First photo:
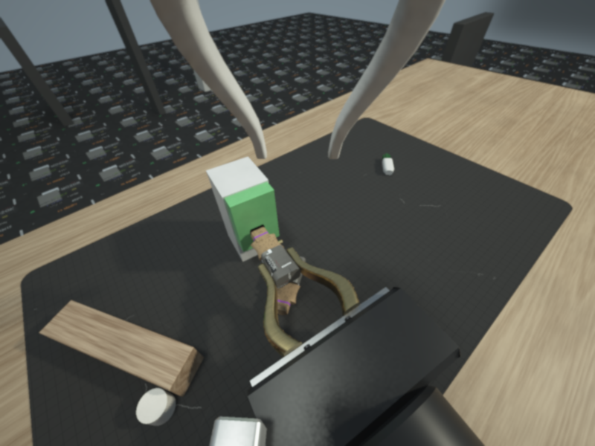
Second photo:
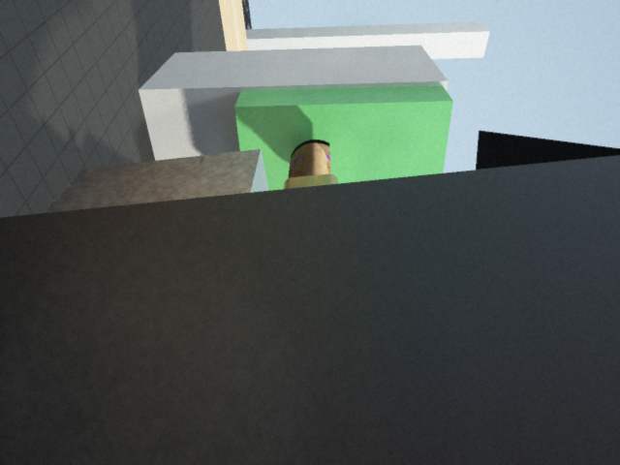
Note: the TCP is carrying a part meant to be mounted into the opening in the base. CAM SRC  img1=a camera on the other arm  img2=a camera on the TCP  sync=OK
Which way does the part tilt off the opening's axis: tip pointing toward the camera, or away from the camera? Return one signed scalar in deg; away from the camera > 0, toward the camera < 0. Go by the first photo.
0.0

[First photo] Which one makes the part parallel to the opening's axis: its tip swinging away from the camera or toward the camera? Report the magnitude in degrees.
0.0°

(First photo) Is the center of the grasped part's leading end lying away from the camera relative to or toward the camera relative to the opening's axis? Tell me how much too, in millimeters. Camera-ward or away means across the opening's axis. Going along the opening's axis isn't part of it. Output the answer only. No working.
toward, 0.2 mm
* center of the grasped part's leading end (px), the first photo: (258,232)
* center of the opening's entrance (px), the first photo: (257,229)
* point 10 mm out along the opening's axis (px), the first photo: (261,236)
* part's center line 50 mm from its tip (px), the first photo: (282,269)
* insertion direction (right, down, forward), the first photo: [-0.52, -0.62, 0.59]
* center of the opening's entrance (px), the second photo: (315,162)
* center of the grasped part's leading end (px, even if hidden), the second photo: (315,165)
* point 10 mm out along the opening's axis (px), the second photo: (315,177)
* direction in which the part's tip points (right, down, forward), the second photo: [0.02, -0.56, 0.83]
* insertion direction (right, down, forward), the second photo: [0.02, -0.56, 0.83]
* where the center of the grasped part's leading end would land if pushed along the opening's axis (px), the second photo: (315,160)
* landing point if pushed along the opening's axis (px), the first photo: (256,230)
